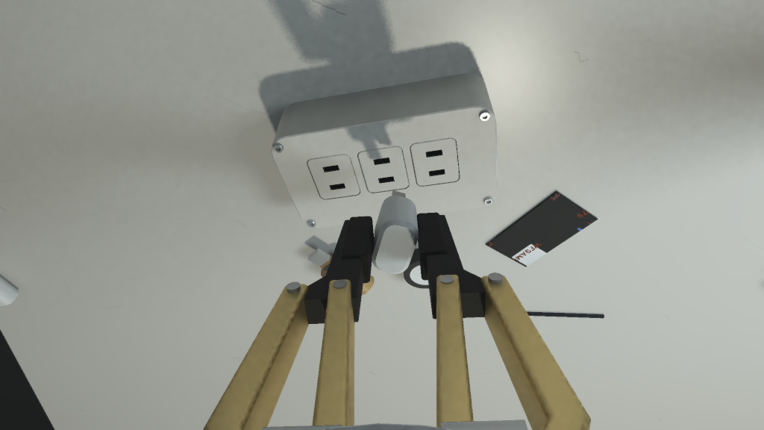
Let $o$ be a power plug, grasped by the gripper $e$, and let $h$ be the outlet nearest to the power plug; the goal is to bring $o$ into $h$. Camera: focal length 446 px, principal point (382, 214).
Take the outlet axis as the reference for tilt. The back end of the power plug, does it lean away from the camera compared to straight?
No
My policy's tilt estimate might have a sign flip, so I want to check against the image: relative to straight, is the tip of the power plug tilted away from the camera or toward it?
The tip is tilted away from the camera.
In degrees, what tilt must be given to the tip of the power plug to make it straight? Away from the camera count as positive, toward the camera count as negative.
-20°
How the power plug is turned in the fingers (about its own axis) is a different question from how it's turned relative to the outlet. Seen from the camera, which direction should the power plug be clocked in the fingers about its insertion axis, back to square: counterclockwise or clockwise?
counterclockwise
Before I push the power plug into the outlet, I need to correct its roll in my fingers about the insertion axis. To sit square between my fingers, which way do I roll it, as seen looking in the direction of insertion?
Counterclockwise
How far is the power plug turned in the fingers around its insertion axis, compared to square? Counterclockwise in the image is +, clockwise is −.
-19°
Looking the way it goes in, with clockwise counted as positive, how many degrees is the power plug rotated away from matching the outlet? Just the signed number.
+26
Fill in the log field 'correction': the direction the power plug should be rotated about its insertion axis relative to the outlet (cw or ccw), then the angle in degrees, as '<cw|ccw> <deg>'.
ccw 26
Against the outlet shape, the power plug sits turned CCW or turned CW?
CW
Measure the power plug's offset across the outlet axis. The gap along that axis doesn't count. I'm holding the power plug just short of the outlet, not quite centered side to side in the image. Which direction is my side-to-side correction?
Leftward.
